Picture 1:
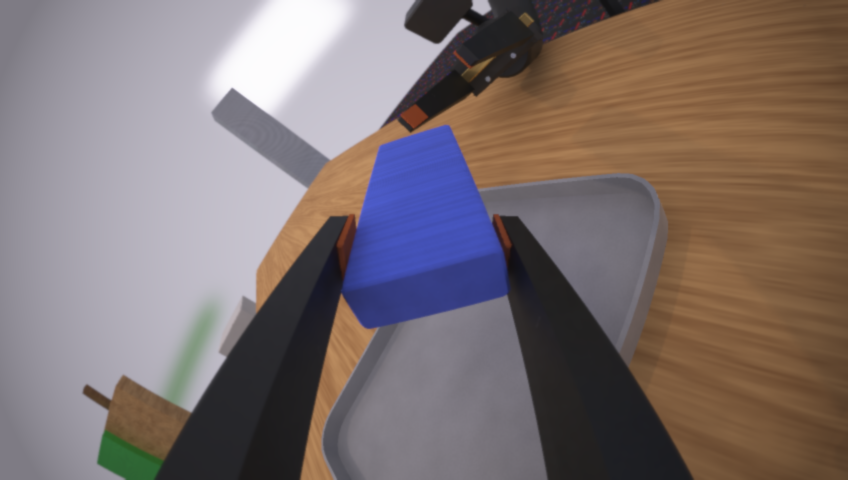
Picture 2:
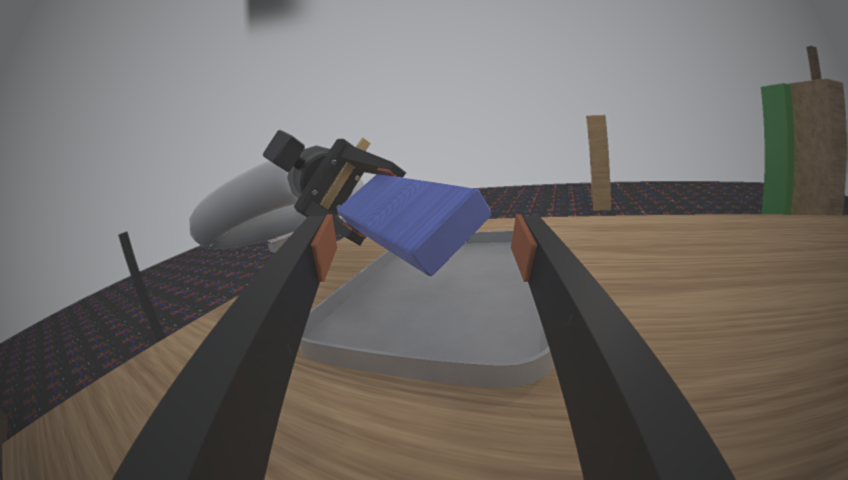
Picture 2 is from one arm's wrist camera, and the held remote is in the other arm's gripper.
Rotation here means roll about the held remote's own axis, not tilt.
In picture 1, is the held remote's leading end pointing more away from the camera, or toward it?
Away
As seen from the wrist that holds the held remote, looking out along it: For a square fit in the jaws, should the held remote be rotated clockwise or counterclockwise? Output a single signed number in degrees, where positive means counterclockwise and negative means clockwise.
-17
